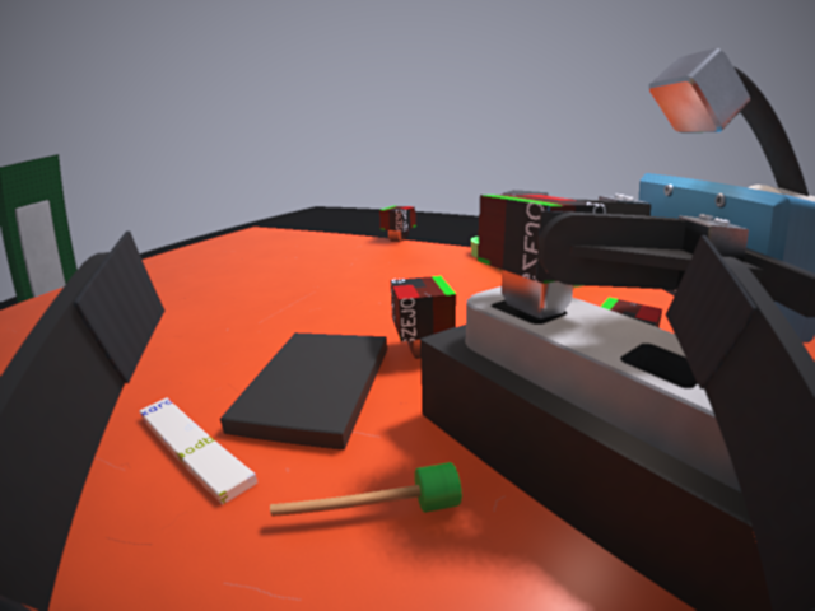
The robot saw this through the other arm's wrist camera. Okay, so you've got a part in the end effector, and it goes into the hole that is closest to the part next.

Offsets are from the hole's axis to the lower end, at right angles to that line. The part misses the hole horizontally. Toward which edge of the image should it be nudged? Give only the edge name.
left

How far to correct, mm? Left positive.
2.0 mm

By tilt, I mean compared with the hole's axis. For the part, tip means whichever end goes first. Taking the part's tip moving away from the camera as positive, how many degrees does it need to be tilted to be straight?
3°

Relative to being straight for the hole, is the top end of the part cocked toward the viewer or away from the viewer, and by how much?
Away from the viewer, 3°

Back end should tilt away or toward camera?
toward

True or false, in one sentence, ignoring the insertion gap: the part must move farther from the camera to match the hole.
True, it must move farther from the camera.

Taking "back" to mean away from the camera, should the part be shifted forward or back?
back

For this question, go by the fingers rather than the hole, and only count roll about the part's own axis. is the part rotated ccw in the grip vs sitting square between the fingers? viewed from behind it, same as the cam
yes

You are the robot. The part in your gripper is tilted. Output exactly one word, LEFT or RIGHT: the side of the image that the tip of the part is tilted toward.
LEFT

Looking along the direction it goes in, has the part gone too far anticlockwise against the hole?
No

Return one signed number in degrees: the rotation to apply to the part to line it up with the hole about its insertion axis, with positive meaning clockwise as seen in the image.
-4
